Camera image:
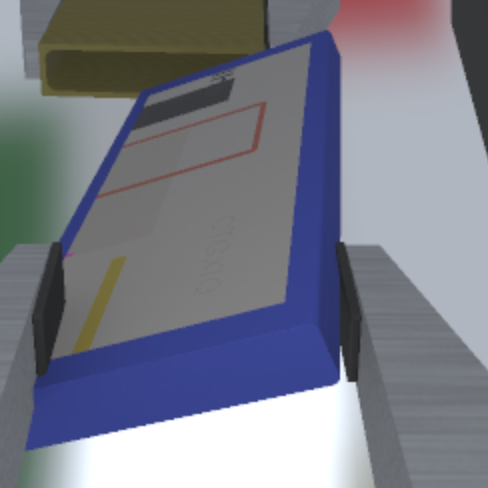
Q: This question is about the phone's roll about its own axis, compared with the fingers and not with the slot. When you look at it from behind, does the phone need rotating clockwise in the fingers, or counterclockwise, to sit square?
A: clockwise
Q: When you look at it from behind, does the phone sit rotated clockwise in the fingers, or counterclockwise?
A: counterclockwise
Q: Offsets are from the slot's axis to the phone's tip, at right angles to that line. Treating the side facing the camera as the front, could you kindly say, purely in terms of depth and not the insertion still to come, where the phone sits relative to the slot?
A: In front of it
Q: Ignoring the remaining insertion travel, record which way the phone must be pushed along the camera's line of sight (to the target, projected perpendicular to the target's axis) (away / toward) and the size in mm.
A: Away, 4.9 mm
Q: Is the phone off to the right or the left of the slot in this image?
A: The right
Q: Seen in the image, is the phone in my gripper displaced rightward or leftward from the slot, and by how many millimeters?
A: Rightward, 22.1 mm
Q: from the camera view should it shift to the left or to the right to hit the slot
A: to the left
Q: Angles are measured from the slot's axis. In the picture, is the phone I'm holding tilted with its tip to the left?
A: No
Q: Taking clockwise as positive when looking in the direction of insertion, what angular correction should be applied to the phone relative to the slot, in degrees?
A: 23°
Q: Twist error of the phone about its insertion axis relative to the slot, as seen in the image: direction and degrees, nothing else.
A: counterclockwise 23°
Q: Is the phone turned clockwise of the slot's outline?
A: No.
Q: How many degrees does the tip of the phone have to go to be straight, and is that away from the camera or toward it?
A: 2°, toward the camera
